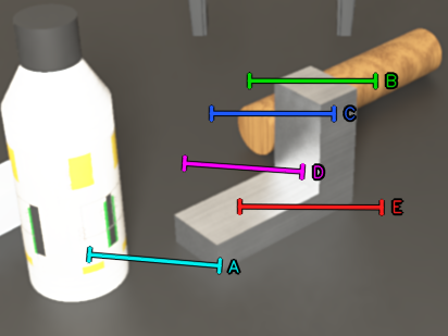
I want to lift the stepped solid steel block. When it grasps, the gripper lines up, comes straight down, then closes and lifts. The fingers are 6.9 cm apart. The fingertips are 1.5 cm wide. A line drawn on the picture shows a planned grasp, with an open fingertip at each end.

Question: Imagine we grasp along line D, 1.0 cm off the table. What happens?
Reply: A finger hits the stepped solid steel block on the way in.
